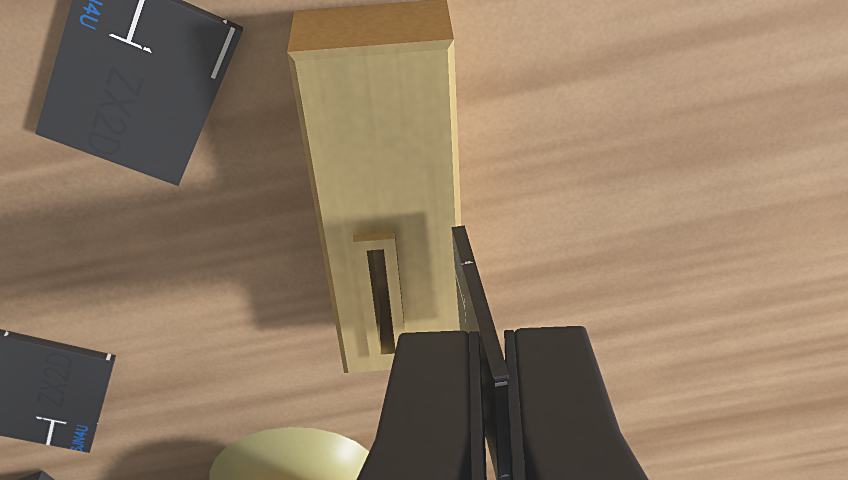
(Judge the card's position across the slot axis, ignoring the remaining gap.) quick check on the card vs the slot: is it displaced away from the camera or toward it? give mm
toward the camera, 6.3 mm
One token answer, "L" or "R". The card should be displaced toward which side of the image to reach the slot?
L
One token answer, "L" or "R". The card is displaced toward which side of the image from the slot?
R
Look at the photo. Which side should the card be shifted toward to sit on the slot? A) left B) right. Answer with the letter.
A
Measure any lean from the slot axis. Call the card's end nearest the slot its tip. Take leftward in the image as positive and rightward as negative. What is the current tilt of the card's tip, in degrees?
5.2°
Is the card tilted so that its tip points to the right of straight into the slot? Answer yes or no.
no
